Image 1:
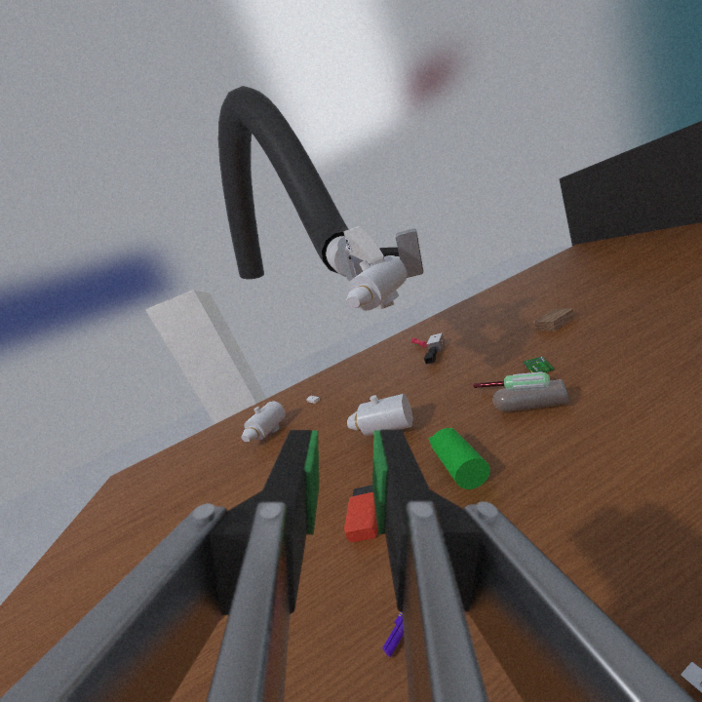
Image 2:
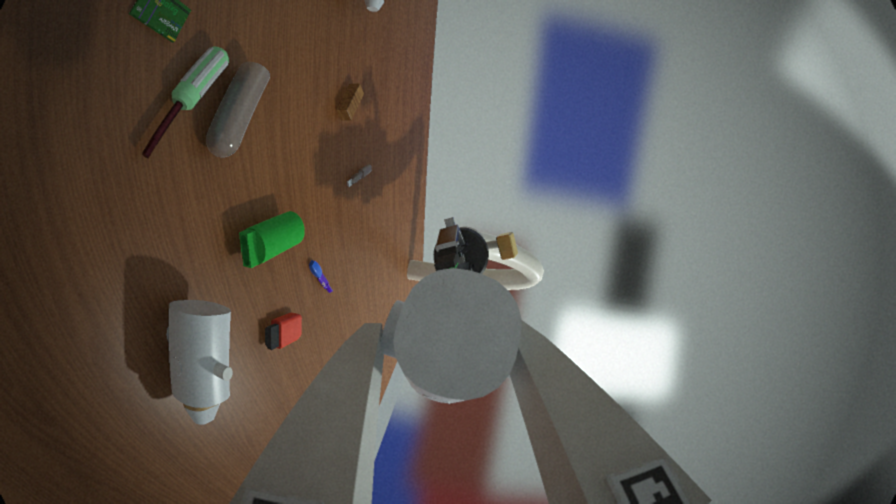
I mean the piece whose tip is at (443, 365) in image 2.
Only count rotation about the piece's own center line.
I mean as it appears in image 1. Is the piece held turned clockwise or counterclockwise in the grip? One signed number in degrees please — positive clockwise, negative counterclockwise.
-19
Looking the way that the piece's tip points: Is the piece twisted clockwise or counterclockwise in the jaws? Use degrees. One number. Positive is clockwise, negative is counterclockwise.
19
